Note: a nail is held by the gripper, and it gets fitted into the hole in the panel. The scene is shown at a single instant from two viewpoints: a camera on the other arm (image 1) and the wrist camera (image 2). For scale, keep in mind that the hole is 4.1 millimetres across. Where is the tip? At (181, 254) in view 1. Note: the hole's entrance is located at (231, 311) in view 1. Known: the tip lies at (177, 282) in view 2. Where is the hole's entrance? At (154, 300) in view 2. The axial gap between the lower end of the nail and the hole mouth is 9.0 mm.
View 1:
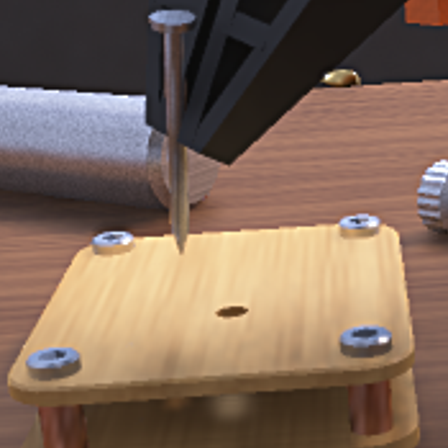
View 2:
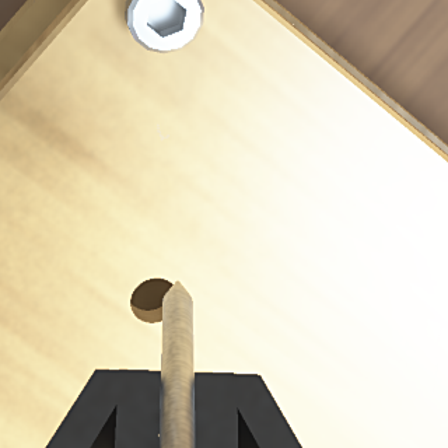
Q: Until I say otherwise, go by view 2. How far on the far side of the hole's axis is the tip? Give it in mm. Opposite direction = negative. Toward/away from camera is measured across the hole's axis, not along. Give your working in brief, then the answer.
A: View 2: tip at (177, 282), hole at (154, 300)
View 1: tip at (181, 254), hole at (231, 311)
Let g be the gap along the axis, d the offset away from view 2's camera, and s the offset to the right in view 2
s ≈ 2.2 mm
In view 2 it looks -0.6 mm out along the axis: 0.5 g + 0.86 d - 0.01 s = -0.6
In view 1 it looks 7.4 mm out along the axis: 0.95 g + 0.26 d + 0.18 s = 7.4
Solving: g = 9.0 mm, d = -5.9 mm
Final answer: -5.9
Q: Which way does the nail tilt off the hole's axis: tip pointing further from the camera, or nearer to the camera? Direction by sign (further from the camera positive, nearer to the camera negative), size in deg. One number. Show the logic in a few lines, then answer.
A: Tip at (177, 282)
20 mm back along its center line: (177, 425)
If it were straight, that would be at (240, 435)
The difference has a component of 29.7 px nearer to the camera
At about 13.91 px/mm, that's 29.7 / 13.91 = 2.1 mm
Its back end leans asin(2.1 / 20) = 6° that way, so its tip points further from the camera
Final answer: +6
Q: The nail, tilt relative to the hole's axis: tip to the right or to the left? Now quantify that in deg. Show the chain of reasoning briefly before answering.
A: Tip at (177, 282)
20 mm back along its center line: (177, 425)
If it were straight, that would be at (240, 435)
The difference has a component of 54.8 px to the left
At about 16.26 px/mm, that's 54.8 / 16.26 = 3.4 mm
Its back end leans asin(3.4 / 20) = 10° that way, so its tip points to the right
Final answer: right, 10°
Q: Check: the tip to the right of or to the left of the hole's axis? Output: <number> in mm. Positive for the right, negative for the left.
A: +2.2
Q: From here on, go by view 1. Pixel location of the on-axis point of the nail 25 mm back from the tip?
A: (173, 49)
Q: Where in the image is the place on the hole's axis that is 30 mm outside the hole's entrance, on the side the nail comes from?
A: (205, 67)
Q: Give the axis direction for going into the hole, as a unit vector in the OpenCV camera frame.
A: [0.05, 0.93, 0.36]
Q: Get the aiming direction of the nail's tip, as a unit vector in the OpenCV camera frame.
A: [-0.05, 0.86, 0.51]
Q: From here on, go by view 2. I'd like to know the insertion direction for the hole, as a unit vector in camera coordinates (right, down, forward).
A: [-0.19, -0.24, 0.95]
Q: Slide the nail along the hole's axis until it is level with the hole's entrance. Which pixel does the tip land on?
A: (156, 229)
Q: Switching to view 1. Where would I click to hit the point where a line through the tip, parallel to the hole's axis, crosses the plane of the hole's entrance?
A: (189, 325)
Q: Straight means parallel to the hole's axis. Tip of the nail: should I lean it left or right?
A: Right.
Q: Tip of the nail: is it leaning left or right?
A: Left.
